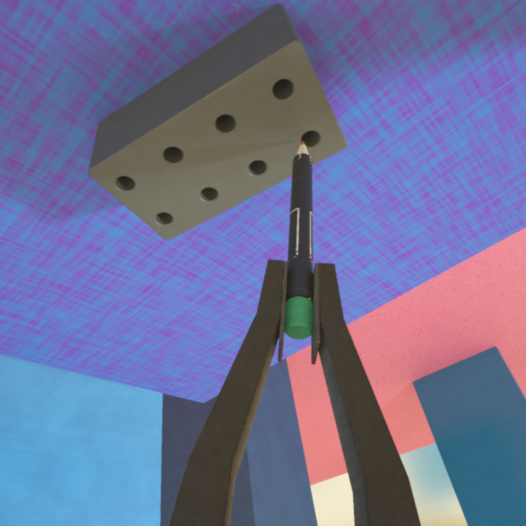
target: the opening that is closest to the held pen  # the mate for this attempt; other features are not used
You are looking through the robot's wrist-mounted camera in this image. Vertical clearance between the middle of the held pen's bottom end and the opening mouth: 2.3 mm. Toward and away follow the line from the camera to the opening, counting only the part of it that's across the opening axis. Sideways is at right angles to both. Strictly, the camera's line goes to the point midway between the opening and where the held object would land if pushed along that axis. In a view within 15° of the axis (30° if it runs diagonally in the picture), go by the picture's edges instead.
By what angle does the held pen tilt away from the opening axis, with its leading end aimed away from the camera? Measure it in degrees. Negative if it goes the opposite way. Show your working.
Leading end at (302, 141)
50 mm back along its center line: (301, 198)
If it were straight, that would be at (324, 204)
The difference has a component of 11.5 px closer to the camera
At about 1.58 px/mm, that's 11.5 / 1.58 = 7.3 mm
Its back end leans asin(7.3 / 50) = 8° that way, so its leading end points farther from the camera
=> 8
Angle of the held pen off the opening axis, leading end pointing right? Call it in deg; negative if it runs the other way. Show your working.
Leading end at (302, 141)
50 mm back along its center line: (301, 198)
If it were straight, that would be at (324, 204)
The difference has a component of 19.2 px left
At about 2.21 px/mm, that's 19.2 / 2.21 = 8.7 mm
Its back end leans asin(8.7 / 50) = 10° that way, so its leading end points right
=> 10
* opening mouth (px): (310, 139)
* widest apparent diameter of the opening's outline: 19 px
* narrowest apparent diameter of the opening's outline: 16 px
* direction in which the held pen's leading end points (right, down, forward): [0.08, -0.72, 0.69]
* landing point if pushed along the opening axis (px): (302, 139)
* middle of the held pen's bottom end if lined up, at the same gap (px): (311, 142)
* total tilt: 13°
